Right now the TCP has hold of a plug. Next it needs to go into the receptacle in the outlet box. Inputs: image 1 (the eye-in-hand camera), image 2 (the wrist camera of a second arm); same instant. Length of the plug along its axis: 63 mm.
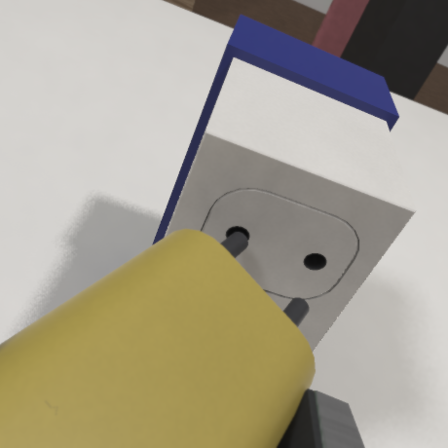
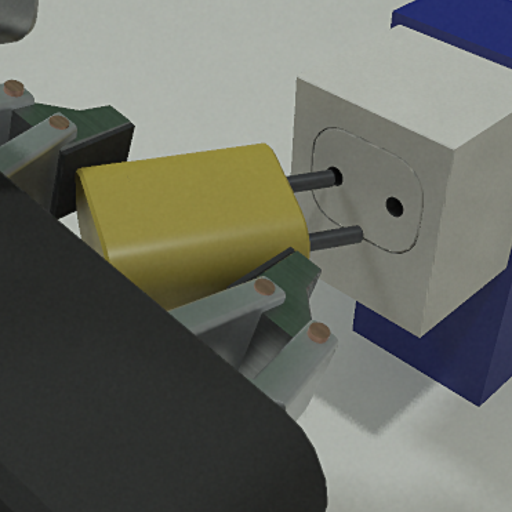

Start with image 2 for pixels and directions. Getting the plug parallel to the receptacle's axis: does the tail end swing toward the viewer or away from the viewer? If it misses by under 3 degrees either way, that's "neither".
Toward

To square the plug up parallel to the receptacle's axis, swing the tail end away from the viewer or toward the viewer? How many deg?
Toward, 18 degrees

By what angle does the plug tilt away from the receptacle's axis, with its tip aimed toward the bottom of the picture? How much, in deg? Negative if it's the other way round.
+21

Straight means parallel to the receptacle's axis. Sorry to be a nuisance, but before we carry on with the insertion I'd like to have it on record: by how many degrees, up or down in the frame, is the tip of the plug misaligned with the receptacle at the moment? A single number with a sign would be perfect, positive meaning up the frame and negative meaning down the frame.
-21°

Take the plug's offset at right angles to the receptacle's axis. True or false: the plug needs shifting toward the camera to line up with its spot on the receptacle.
True

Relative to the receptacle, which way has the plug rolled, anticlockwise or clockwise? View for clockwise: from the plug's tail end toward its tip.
Clockwise

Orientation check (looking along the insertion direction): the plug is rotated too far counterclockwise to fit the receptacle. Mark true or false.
False
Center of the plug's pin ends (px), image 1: [270, 272]
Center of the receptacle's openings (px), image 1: [277, 248]
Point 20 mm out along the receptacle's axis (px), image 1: [272, 321]
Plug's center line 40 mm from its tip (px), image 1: [138, 411]
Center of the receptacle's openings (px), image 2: [364, 191]
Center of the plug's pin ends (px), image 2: [346, 205]
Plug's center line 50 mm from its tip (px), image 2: [149, 237]
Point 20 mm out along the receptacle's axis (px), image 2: [311, 224]
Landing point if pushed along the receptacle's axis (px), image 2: [361, 195]
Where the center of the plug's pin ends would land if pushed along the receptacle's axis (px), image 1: [272, 252]
